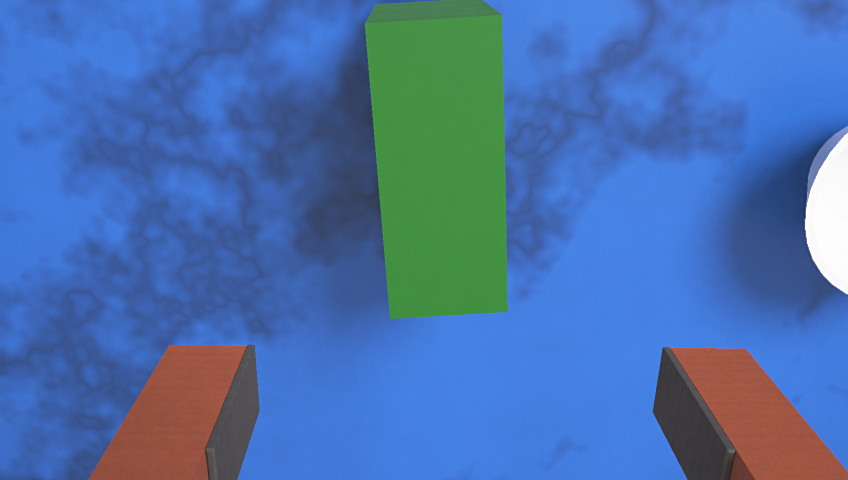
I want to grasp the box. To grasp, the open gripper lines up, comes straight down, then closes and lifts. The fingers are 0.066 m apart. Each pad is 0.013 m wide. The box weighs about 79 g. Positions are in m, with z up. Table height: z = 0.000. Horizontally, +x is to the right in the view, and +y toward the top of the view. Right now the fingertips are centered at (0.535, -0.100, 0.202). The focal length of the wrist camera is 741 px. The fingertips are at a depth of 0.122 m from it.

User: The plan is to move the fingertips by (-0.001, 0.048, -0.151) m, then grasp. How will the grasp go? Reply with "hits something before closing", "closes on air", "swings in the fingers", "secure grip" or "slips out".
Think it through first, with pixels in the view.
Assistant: Open fingertips: (331, 3) and (531, 6)
Their height above the table: 0.050 m
Way in: clear.
The fingers overlap it by 0.026 m from their tips.
Width at the pads: 0.040 m
Once gripped, the pads press on it head-on.
Weight: about 79 g
Center of mass: (437, 148), 0.049 m horizontally from the middle of where it's gripped
The pads can hold that.
Answer: secure grip

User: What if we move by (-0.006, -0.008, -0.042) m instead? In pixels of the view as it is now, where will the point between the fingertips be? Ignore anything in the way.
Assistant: (418, 308)

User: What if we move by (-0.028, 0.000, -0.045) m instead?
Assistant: (320, 269)

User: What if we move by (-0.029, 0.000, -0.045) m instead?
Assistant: (317, 268)

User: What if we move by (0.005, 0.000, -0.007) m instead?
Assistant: (482, 355)

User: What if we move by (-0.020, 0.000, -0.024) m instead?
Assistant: (346, 311)

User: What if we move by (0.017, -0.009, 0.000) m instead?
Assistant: (555, 423)
